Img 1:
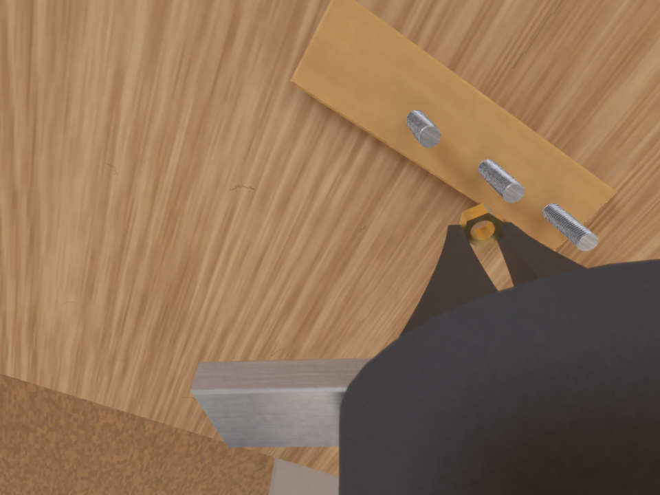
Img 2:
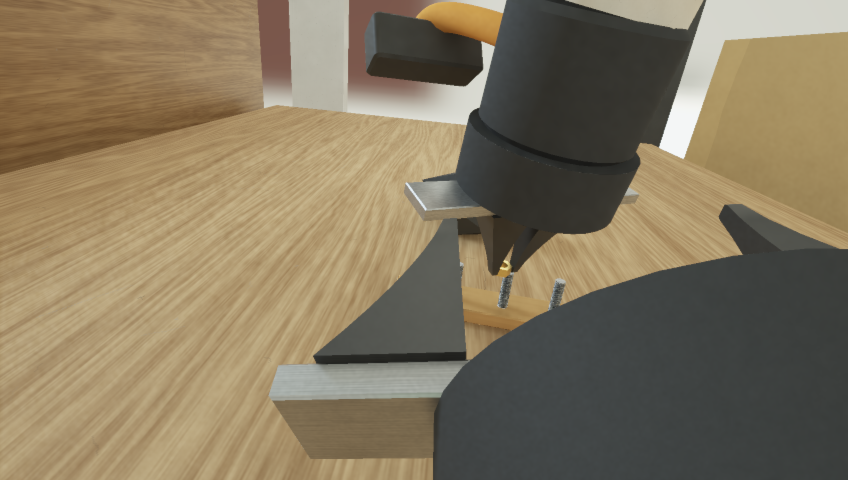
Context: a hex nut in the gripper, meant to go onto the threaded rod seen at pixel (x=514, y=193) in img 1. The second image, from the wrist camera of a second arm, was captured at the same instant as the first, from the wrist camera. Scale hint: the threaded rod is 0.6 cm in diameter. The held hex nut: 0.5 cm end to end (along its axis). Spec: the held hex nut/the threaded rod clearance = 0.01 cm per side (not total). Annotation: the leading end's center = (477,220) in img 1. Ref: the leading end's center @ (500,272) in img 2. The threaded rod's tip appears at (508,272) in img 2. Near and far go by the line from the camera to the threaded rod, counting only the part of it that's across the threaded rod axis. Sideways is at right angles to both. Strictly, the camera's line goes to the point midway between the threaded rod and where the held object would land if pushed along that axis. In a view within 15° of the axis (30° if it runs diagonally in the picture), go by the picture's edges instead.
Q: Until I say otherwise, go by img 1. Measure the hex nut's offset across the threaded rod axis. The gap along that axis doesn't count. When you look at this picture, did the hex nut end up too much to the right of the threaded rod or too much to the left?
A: left
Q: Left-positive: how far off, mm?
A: 11.7 mm
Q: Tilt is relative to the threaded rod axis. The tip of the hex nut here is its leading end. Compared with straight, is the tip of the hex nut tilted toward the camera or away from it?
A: The tip is tilted 5° toward the camera.
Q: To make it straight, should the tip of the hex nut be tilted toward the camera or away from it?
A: The tip should be tilted 5° away from the camera.
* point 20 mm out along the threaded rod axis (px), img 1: (547,225)
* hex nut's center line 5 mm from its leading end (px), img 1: (482,230)
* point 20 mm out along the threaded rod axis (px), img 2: (515,240)
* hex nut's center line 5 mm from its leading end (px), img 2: (502,264)
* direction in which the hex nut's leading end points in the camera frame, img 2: [-0.14, 0.86, 0.49]
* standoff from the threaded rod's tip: 4.5 mm
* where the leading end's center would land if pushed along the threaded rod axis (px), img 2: (498,279)
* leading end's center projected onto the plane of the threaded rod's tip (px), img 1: (472,213)
